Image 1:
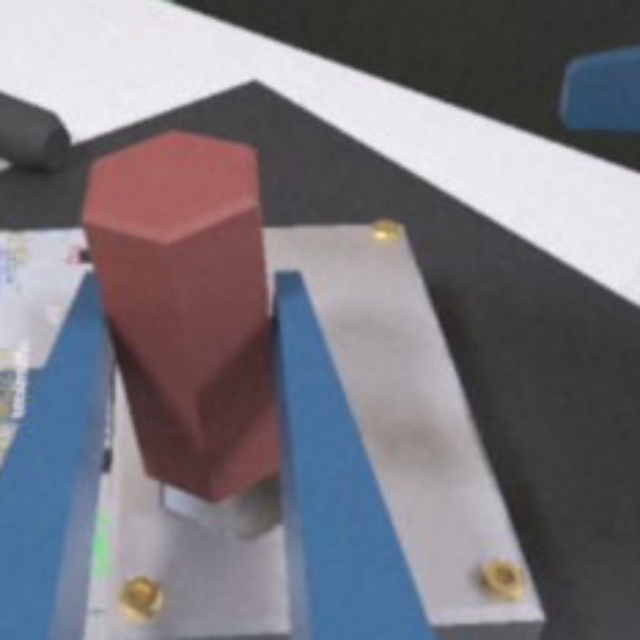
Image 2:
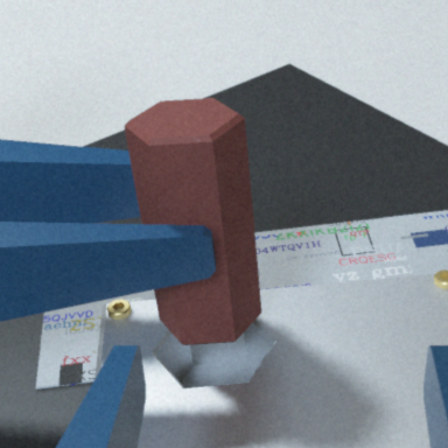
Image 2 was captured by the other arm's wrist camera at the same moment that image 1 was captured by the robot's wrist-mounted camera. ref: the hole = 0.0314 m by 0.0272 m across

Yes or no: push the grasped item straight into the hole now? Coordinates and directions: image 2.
No. Swing the grasped item's tail end 6 deg toward the camera, pivoting on its tip. Turn it 3 deg counterclockwise, as seen from its tail end. Move the grasped item 4.4 mm toward the camera. Then push it straight in.
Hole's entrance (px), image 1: [240, 463]
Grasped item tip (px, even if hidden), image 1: [215, 444]
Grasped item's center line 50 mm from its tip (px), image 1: [175, 211]
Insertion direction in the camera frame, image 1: [0.00, 0.78, 0.62]
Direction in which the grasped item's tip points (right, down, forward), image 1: [0.11, 0.77, 0.62]
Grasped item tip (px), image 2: [211, 319]
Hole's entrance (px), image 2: [214, 346]
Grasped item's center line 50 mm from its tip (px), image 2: [187, 141]
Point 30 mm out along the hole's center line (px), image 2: [201, 256]
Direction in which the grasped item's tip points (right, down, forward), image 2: [0.04, 0.80, 0.61]
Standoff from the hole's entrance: 5.7 mm
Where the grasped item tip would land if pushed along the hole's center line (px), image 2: [213, 334]
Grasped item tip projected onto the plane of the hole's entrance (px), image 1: [215, 465]

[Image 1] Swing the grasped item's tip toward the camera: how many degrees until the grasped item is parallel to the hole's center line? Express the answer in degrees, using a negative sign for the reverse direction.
+1
